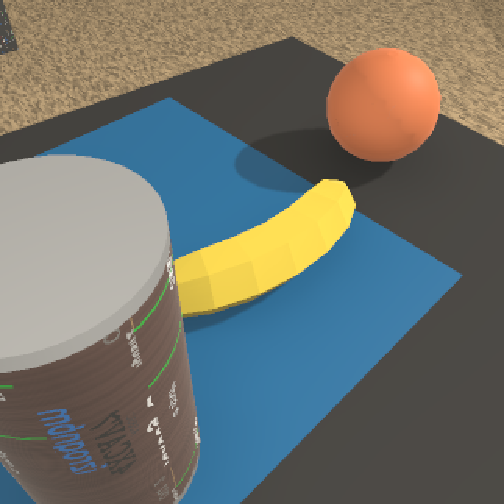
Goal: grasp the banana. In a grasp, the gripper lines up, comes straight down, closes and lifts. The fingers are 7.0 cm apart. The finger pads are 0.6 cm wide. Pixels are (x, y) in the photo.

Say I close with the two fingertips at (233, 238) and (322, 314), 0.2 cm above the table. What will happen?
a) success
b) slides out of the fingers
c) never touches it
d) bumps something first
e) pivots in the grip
a
